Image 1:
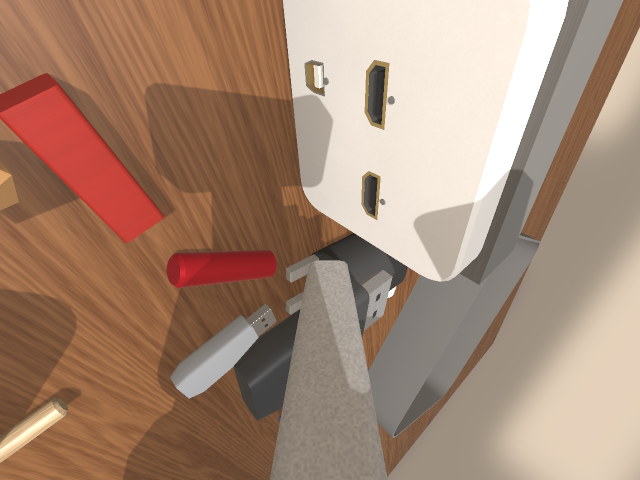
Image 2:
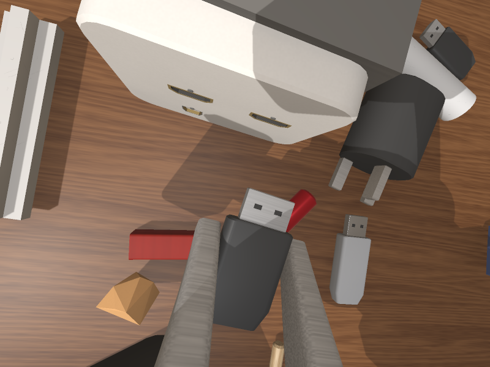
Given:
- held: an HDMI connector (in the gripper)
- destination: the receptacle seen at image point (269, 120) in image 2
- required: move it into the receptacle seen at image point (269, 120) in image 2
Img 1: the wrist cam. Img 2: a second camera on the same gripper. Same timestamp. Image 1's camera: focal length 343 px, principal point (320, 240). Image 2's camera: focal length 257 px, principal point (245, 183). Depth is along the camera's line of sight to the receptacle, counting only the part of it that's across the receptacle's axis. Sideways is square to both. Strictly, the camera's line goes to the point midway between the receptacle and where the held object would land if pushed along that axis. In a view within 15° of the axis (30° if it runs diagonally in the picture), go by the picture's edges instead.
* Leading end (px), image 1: (381, 290)
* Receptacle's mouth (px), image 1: (370, 195)
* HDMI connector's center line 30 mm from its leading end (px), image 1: (279, 368)
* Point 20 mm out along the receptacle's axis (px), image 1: (325, 222)
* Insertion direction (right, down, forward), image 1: [0.74, -0.47, 0.48]
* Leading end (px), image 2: (270, 194)
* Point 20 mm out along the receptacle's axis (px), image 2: (255, 169)
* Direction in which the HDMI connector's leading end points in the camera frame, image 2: [0.31, -0.95, 0.03]
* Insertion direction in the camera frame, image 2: [0.27, -0.96, 0.02]
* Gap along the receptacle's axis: 2.83 cm
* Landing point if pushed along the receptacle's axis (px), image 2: (296, 100)
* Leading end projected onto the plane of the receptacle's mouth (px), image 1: (448, 235)

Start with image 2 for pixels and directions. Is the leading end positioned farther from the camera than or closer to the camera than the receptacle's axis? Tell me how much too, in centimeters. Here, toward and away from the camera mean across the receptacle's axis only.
Closer, 2.80 cm

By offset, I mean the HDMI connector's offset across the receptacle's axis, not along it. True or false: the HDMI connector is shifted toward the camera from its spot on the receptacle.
True

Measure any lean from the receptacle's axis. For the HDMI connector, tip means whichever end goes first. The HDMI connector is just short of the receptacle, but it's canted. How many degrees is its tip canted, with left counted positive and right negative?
-2.9°

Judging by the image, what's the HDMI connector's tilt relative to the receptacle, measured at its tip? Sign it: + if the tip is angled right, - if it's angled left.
2.9°

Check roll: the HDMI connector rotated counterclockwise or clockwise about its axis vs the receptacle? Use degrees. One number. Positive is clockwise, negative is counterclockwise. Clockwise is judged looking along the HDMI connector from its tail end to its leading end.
2.7

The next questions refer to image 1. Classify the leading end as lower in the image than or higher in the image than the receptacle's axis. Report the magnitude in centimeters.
Lower, 2.33 cm

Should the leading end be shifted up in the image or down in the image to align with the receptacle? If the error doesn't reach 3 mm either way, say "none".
Up

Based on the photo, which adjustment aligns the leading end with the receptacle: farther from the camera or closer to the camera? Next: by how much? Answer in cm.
Farther, 1.70 cm
